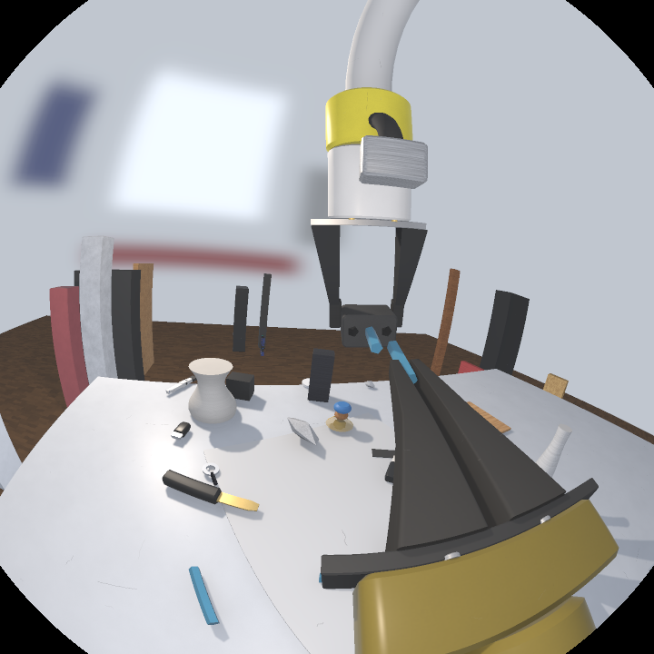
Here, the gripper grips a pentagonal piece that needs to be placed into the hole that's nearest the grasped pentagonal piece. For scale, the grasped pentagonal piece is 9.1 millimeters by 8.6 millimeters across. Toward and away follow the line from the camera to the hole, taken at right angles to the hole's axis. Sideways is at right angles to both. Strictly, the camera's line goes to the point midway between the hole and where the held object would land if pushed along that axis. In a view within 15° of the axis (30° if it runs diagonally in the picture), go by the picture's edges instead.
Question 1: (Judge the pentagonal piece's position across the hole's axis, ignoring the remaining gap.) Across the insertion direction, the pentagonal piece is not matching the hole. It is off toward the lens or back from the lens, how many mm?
Back from the lens, 2 mm.
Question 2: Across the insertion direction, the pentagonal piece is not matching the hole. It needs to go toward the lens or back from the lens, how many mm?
Toward the lens, 2 mm.
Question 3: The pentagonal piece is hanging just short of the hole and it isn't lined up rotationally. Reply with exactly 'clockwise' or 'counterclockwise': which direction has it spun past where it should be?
clockwise
